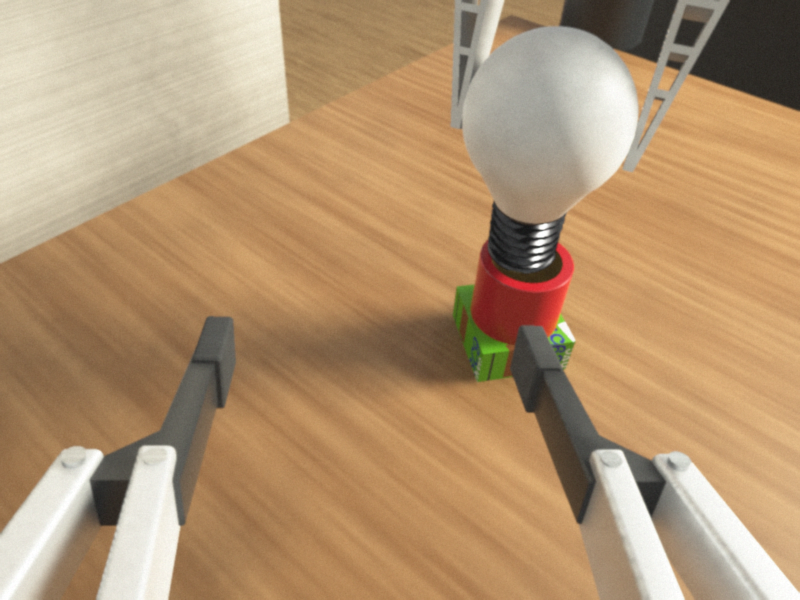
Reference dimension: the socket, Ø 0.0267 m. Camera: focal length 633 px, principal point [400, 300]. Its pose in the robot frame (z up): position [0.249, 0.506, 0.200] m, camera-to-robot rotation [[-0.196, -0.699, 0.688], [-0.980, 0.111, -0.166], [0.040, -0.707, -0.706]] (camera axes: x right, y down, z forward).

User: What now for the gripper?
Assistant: Swing the grasped bulb's top 6.1 degrees further from the camera, pivoting on its lower end. Shift the grasped bulb 2.9 mm to the right and 2.6 mm nearer to the camera. Then push it straight in.
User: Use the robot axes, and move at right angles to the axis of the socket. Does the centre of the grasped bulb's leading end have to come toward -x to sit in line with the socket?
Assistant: yes
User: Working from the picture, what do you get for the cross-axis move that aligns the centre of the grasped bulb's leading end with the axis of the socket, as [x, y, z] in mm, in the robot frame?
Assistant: [-3.7, -1.4, 0.0]
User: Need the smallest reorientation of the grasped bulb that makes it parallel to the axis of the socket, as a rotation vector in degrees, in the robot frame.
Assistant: [4, 5, 0]
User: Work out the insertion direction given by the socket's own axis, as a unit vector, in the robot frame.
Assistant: [0.00, 0.00, -1.00]
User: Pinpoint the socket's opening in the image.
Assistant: [526, 258]
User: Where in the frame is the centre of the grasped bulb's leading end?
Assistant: [520, 249]
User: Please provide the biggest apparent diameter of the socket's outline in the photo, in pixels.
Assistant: 73
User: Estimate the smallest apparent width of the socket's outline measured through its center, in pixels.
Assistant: 46
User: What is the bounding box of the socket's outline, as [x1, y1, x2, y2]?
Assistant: [491, 236, 562, 283]
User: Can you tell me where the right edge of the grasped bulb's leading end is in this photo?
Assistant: [552, 256]
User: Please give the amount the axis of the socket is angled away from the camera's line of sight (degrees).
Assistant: 50.3
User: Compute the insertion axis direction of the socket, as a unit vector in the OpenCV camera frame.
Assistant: [-0.04, 0.71, 0.71]
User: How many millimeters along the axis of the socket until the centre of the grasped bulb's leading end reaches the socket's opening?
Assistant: 1.4 mm
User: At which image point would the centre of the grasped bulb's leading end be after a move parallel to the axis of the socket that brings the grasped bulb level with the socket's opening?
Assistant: [520, 252]
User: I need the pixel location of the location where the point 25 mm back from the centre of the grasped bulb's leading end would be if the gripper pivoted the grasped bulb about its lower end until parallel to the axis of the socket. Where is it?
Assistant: [533, 194]
